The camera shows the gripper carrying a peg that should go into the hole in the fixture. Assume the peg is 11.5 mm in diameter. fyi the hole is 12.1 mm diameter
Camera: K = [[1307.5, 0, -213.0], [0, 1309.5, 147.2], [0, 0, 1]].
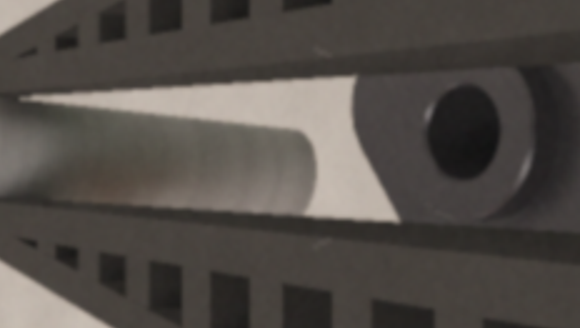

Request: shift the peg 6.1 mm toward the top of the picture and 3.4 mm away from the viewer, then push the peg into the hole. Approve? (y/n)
No. Swing the peg's tail end 4° toward the bottom of the picture and 5° toward the viewer, pivoting on its tip. Then make that move, and slide it straight in.
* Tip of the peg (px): (288, 176)
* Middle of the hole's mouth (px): (460, 132)
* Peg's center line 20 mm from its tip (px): (132, 160)
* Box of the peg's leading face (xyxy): [262, 128, 317, 225]
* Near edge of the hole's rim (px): (498, 132)
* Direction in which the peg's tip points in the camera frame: [0.98, 0.10, 0.19]
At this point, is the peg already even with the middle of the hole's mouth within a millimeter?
No
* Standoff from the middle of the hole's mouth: 27.8 mm
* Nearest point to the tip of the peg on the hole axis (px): (272, 125)
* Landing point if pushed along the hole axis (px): (479, 181)
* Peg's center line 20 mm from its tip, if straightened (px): (138, 173)
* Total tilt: 6°
